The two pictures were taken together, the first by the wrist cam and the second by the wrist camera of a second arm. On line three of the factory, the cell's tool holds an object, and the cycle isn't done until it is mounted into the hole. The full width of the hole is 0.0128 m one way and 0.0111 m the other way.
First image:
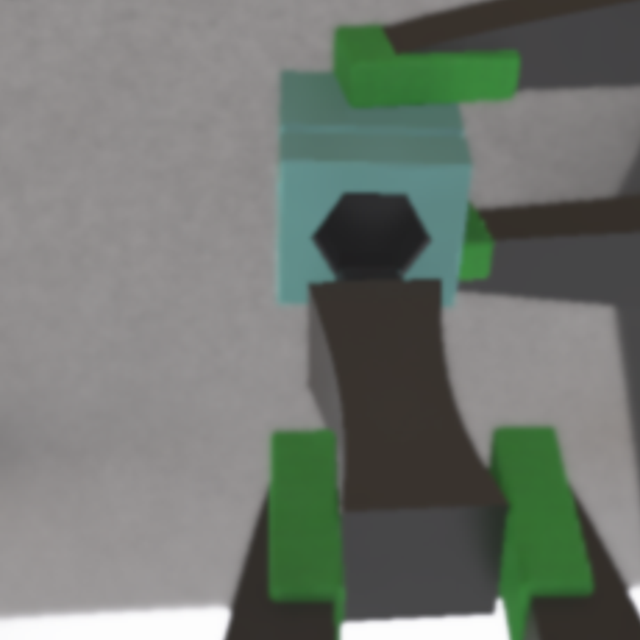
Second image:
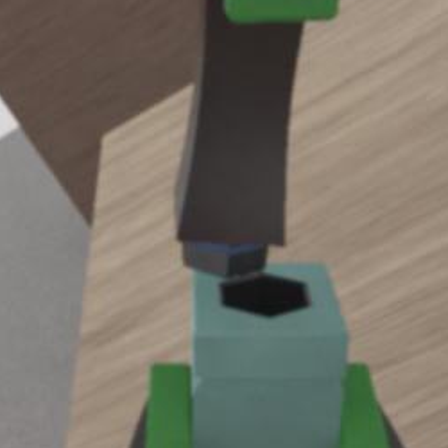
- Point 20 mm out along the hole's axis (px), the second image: [273, 144]
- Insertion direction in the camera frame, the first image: [-0.04, -0.66, 0.75]
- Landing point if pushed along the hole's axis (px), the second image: [221, 292]
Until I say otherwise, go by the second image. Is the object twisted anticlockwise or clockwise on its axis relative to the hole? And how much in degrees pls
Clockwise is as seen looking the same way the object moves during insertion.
Anticlockwise, 1.6°
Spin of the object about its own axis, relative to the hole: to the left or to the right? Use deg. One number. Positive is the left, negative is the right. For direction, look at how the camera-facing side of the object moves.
-1.6
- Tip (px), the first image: [367, 306]
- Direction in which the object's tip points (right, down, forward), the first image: [-0.09, -0.60, 0.79]
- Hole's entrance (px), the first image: [371, 239]
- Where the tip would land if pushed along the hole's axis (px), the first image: [364, 281]
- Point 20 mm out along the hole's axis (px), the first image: [382, 345]
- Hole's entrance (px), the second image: [264, 294]
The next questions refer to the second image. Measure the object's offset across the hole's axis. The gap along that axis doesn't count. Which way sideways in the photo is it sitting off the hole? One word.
left
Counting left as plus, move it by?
-5.7 mm
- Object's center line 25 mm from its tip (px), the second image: [244, 61]
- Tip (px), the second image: [222, 258]
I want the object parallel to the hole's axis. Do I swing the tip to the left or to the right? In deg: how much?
Right, 4.4°
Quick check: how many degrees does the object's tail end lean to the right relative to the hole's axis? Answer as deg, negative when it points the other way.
4.4
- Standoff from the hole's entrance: 5.0 mm
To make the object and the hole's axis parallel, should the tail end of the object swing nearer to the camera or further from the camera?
Further
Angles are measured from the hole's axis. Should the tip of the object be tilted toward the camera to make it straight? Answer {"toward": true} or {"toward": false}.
{"toward": true}
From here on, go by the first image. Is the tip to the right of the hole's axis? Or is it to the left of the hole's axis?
Left
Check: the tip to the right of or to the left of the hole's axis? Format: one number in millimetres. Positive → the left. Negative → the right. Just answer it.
1.2
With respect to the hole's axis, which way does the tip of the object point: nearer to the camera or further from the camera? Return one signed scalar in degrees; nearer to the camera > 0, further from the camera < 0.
-3.7
